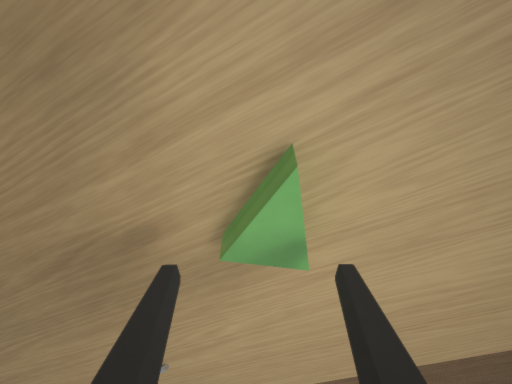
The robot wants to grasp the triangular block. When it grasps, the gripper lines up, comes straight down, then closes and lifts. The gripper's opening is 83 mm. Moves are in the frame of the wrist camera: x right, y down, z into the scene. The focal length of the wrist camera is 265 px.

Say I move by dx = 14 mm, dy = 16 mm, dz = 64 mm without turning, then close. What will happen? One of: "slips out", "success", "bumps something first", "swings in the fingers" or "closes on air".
closes on air

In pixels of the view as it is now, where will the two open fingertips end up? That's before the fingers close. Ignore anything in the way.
(220, 267) and (328, 266)
